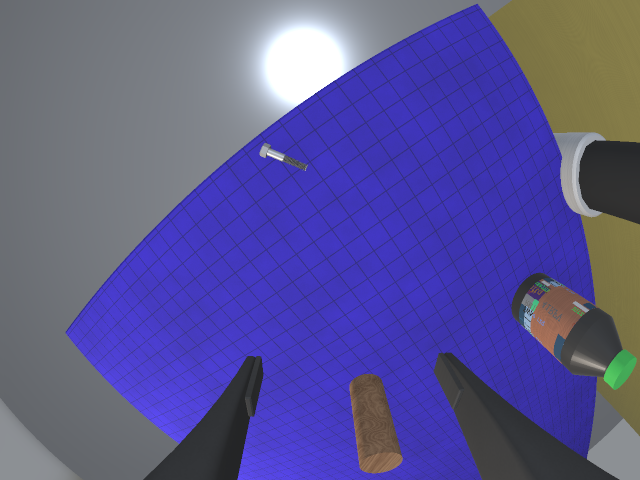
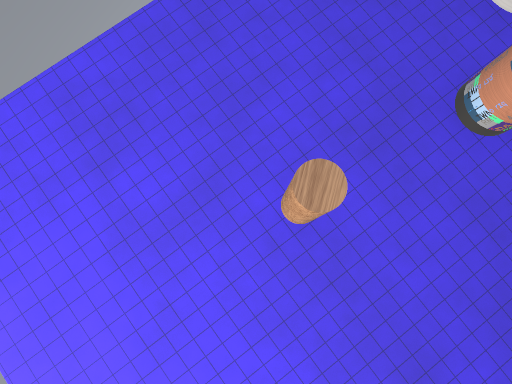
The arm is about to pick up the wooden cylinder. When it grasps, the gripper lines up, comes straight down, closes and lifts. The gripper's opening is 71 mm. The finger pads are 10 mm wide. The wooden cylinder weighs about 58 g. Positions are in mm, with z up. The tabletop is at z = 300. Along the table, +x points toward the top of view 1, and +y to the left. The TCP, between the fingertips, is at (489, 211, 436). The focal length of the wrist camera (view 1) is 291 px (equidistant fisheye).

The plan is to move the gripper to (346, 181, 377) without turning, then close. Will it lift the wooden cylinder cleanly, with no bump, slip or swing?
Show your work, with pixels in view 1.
Open fingertips: (328, 445) and (410, 439)
Their height above the table: 77 mm
Way in: clear.
The fingers overlap it by 21 mm from their tips.
Width at the pads: 36 mm
Once gripped, the pads press on it head-on.
Weight: about 58 g
Center of mass: (372, 420), 2 mm horizontally from the middle of where it's gripped
The pads can hold that.
Answer: Yes.

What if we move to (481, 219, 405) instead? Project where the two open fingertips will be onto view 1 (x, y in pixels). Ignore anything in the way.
(259, 336) and (399, 336)

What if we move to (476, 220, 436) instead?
(245, 386) and (411, 385)

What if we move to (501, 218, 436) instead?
(242, 339) and (426, 339)

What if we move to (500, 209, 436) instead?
(265, 343) and (445, 340)

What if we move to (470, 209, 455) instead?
(267, 430) and (444, 422)

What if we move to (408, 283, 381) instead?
(192, 393) and (286, 403)

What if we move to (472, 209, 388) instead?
(282, 334) and (405, 333)

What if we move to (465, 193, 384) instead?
(310, 340) and (426, 337)
